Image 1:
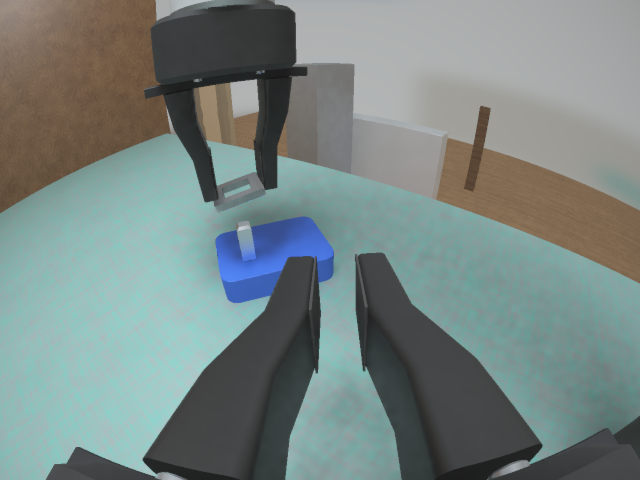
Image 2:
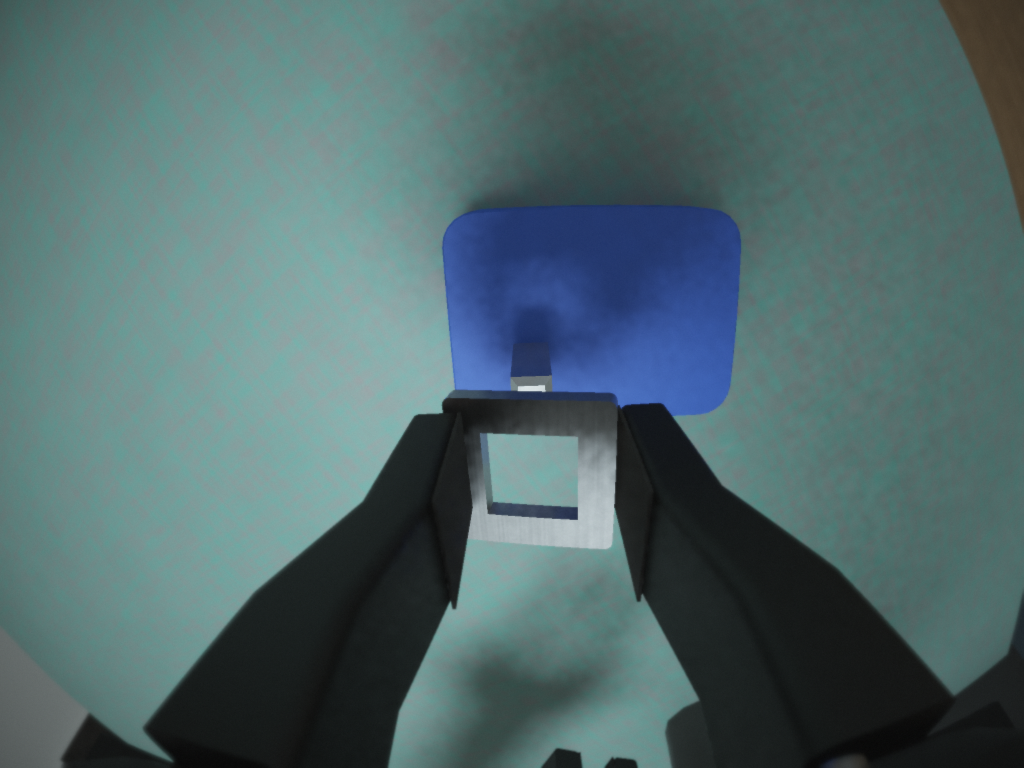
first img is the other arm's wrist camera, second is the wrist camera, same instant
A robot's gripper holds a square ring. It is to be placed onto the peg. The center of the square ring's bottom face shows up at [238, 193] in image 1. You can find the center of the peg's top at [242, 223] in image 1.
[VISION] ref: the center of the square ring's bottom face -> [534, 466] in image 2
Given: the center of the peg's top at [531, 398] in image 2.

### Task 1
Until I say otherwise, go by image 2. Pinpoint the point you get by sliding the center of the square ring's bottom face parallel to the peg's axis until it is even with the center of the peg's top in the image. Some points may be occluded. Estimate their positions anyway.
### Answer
[533, 412]
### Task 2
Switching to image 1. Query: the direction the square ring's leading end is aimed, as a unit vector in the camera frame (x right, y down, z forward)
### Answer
[0.19, 0.78, 0.60]
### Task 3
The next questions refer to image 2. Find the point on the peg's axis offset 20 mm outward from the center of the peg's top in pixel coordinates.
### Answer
[532, 435]
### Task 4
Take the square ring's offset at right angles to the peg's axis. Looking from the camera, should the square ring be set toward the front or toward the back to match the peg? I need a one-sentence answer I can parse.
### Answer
It should be set toward the front.
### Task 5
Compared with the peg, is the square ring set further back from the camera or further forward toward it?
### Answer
Further back
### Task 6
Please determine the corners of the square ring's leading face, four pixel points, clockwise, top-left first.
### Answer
[448, 388], [618, 392], [612, 535], [465, 525]
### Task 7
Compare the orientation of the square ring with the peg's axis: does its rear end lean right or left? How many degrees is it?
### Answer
10° left
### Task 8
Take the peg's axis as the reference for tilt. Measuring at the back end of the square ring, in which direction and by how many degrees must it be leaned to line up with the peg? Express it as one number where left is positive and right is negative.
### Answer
-10°
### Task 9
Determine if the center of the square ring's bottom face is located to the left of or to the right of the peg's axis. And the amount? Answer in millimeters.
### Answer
0 mm
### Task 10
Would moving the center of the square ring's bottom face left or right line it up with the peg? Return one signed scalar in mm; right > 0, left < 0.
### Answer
0
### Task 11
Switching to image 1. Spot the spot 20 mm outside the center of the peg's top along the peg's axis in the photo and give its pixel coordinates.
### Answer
[238, 200]
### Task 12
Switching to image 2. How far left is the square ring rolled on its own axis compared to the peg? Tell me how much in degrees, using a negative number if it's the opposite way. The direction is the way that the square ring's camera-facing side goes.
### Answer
1
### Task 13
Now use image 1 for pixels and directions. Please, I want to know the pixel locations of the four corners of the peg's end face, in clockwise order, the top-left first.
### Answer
[237, 222], [246, 220], [247, 225], [238, 227]
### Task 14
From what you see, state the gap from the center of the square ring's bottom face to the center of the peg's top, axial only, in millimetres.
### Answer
27
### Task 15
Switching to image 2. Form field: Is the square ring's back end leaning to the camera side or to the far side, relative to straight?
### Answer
The back end leans 2° to the camera side.
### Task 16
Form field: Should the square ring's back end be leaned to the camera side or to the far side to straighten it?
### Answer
The back end should be leaned 2° to the far side.
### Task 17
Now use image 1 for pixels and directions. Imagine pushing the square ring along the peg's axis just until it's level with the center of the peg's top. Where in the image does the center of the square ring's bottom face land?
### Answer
[243, 226]
